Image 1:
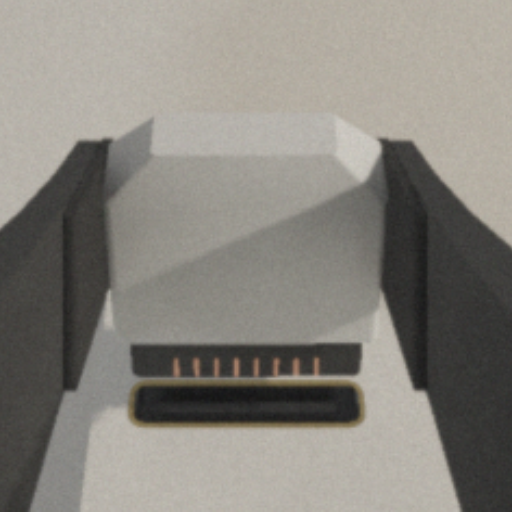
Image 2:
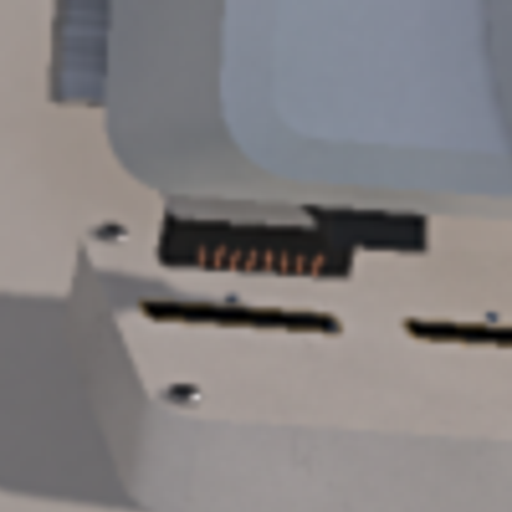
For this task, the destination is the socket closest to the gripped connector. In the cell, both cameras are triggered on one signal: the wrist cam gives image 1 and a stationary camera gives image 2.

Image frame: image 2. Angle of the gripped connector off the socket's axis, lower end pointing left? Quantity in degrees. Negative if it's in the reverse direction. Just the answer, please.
0
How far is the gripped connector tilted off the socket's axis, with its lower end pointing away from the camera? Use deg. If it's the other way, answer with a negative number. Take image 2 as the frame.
0
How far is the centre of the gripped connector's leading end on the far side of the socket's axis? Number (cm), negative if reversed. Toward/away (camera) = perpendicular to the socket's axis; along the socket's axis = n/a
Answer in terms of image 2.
-0.01
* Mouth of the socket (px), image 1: (246, 403)
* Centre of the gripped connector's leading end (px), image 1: (246, 361)
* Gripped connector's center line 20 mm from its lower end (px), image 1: (245, 257)
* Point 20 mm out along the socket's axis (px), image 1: (246, 304)
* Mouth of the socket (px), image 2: (241, 316)
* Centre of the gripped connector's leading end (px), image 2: (252, 266)
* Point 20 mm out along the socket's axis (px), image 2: (266, 204)
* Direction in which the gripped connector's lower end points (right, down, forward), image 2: [-0.13, 0.92, 0.38]
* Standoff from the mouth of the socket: 0.91 cm
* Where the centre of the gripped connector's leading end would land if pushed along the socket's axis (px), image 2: (241, 317)
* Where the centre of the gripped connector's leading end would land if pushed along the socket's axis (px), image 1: (246, 404)
